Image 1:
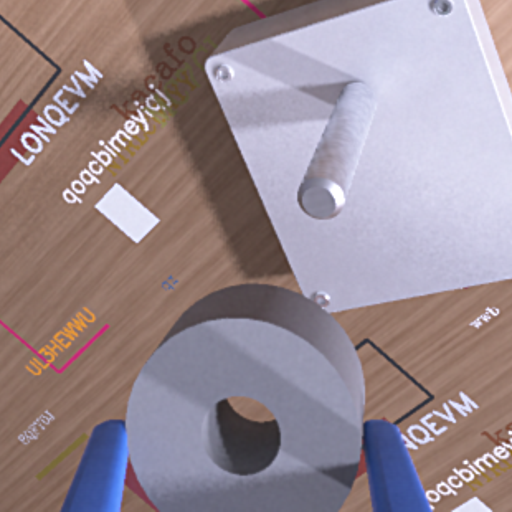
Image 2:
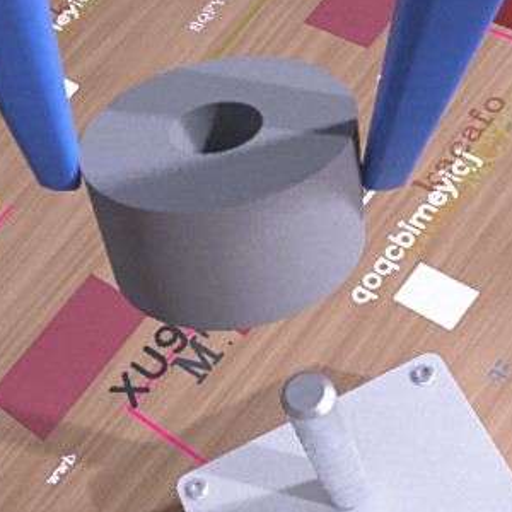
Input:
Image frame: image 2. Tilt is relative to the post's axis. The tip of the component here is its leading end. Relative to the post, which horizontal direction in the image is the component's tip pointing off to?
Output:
Left
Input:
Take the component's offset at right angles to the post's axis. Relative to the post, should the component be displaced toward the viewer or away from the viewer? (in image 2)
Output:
Away from the viewer
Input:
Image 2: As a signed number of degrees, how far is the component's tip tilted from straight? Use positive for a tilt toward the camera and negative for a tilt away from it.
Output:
+16.2°
